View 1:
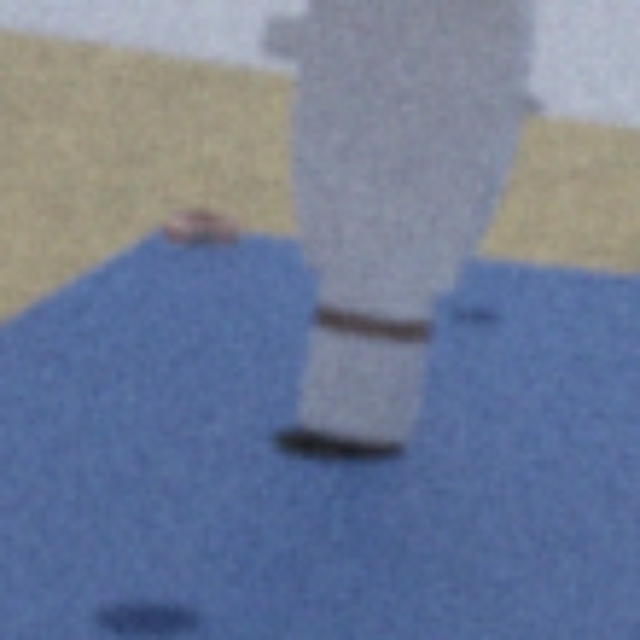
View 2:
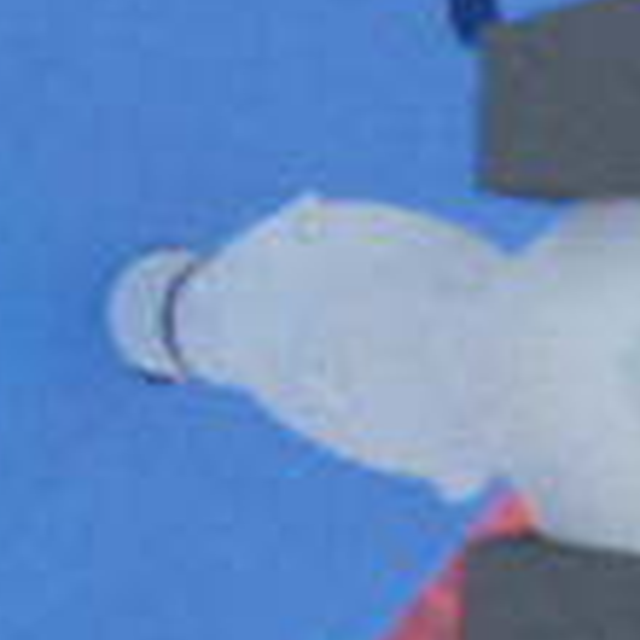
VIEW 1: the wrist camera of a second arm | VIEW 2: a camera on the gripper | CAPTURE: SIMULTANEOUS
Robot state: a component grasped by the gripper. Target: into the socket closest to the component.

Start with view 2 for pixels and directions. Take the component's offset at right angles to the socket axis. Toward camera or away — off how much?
1 mm toward the camera.
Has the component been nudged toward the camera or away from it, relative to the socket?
Toward it
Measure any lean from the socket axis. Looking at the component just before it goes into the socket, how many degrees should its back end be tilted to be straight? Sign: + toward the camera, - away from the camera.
-10°
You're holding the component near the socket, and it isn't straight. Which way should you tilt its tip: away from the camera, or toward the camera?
toward
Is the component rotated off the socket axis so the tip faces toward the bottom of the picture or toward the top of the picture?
Up
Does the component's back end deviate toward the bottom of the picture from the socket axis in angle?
Yes
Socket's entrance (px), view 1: (338, 443)
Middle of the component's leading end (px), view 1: (355, 430)
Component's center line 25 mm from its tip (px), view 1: (419, 43)
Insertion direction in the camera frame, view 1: [-0.07, 0.96, 0.28]
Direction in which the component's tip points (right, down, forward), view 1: [-0.17, 0.98, 0.13]
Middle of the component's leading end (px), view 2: (158, 312)
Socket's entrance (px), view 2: (164, 314)
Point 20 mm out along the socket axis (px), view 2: (400, 325)
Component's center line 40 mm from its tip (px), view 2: (593, 368)
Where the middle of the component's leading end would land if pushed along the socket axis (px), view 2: (150, 311)
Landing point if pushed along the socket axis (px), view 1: (354, 441)
